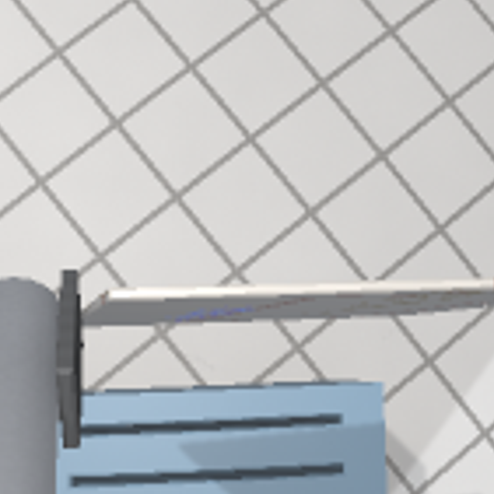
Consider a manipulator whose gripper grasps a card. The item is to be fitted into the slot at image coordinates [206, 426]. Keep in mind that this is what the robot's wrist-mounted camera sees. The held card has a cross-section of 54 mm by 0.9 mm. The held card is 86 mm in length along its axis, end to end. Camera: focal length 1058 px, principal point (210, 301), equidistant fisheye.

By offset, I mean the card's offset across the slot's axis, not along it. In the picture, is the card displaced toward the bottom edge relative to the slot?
No
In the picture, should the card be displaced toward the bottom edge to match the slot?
Yes
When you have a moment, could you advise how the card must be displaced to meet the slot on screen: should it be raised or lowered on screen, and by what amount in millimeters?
Lowered, 19.3 mm
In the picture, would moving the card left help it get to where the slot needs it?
Yes
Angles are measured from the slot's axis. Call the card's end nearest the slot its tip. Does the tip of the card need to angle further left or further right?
Further right
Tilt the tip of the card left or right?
Right
